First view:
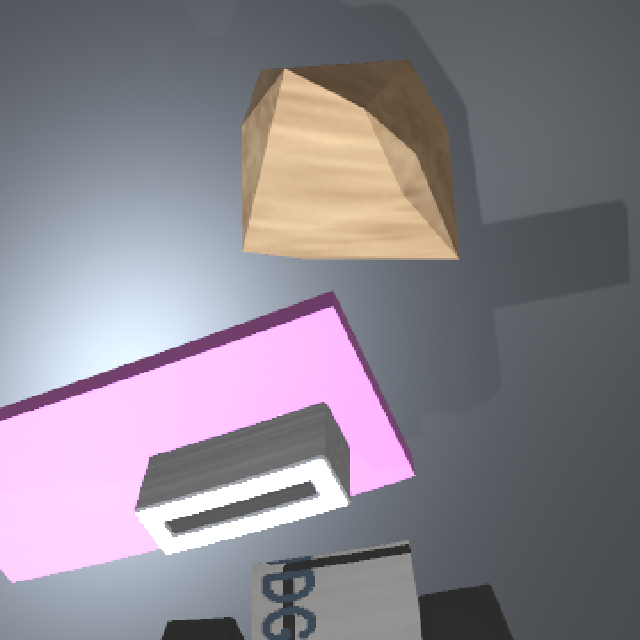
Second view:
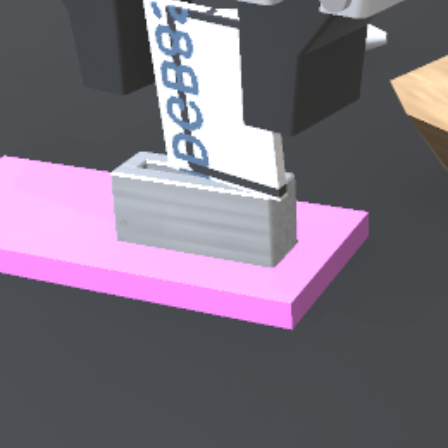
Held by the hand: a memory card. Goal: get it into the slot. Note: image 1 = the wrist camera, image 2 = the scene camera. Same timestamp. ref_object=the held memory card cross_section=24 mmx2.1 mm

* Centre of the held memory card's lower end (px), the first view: (330, 556)
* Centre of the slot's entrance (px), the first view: (239, 510)
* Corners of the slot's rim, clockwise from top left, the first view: (165, 523), (310, 482), (318, 495), (174, 535)
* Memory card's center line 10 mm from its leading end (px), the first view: (334, 610)
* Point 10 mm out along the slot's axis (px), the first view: (233, 556)
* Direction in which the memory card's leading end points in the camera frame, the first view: [-0.06, -0.49, 0.87]
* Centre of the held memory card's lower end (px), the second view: (226, 181)
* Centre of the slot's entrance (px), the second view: (202, 172)
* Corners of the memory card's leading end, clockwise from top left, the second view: (169, 167), (177, 162), (287, 196), (280, 202)
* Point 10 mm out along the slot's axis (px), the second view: (198, 121)
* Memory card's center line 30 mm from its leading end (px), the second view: (205, 20)
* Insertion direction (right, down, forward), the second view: [0.02, 0.95, 0.31]
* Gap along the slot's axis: 4.3 mm
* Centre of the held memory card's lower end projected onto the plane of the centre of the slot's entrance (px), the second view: (228, 204)
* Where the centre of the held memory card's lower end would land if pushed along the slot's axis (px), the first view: (331, 536)
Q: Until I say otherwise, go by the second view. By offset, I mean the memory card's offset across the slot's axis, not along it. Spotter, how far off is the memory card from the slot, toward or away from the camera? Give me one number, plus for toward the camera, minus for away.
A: +14.3 mm
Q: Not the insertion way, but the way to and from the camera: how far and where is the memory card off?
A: 14.3 mm too close to the camera
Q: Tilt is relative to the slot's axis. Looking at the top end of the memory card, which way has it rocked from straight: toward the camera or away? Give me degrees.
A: Toward the camera, 7°
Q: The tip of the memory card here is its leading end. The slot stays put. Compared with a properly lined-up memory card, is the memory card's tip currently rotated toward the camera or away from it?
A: The tip is rotated 7° away from the camera.
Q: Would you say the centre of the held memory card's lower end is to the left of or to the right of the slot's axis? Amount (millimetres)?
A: Right, 4.2 mm
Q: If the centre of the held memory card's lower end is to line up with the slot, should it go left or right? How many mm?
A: Left, 4.2 mm
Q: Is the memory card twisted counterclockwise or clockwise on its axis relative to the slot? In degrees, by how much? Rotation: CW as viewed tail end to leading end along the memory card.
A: Clockwise, 12 degrees
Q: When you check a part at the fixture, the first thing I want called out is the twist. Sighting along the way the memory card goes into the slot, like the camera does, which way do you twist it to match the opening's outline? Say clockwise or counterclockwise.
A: counterclockwise
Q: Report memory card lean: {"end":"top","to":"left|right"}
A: {"end":"top","to":"left"}
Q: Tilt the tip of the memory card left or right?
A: Left
